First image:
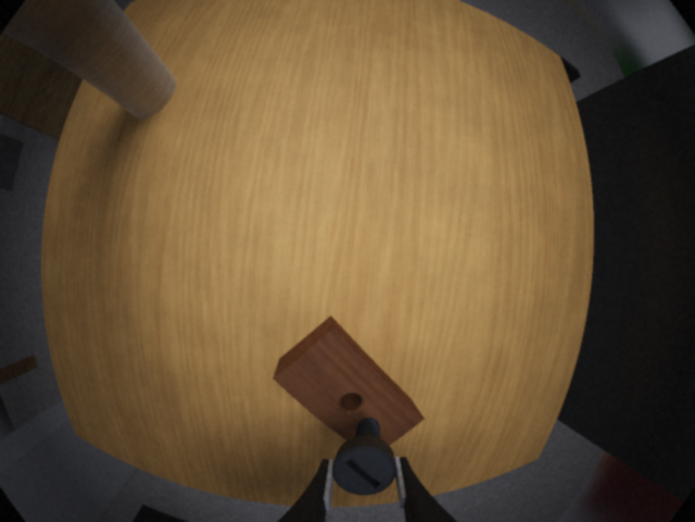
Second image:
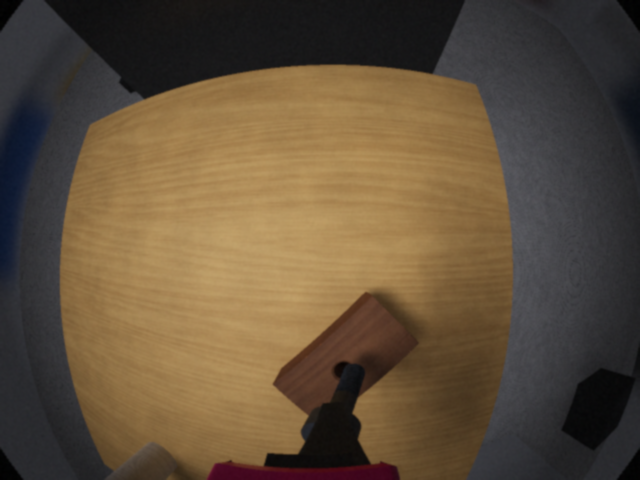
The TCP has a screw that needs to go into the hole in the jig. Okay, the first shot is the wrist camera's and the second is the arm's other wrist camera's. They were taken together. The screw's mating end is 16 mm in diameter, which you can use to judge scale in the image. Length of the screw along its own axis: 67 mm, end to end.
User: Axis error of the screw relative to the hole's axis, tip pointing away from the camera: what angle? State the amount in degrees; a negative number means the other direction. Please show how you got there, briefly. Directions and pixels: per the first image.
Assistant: If it were straight, the screw would be seen about 40° from end-on
It's seen about 21° from end-on
Its back end leans 40 - 21 = 19° closer to the camera, so its tip points farther from the camera
So: 19
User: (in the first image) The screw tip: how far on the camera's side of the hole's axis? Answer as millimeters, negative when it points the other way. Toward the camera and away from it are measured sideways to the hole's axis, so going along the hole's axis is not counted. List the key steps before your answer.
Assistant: The first image: tip at [368, 426], hole at [351, 403]
The second image: tip at [355, 371], hole at [343, 371]
Let g be the gap along the axis, d the offset away from the first image's camera, and s the offset to the right in the first image
s ≈ 7.4 mm
In the first image it looks 19.9 mm out along the axis: 0.56 g + 0.83 d - 0.03 s = 19.9
In the second image it looks 8.0 mm across the axis (right is positive): 0.98 d - 0.19 s = 8.0
Solving: g = 21.7 mm, d = 9.6 mm
So: -9.6
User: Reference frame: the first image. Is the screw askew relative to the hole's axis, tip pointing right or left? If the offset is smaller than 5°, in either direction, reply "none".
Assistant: Right
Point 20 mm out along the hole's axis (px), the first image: [355, 418]
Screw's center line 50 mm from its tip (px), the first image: [365, 458]
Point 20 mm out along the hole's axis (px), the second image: [345, 381]
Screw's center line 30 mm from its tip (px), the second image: [344, 398]
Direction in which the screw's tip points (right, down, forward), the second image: [0.33, -0.13, 0.93]
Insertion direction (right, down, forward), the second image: [0.05, 0.12, 0.99]
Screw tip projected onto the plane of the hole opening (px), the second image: [352, 360]
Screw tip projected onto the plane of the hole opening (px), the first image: [363, 410]
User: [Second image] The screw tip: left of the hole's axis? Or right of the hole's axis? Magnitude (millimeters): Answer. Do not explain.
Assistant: Right, 8.5 mm
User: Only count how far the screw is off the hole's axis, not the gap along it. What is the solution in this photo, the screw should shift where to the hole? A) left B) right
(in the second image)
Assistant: A
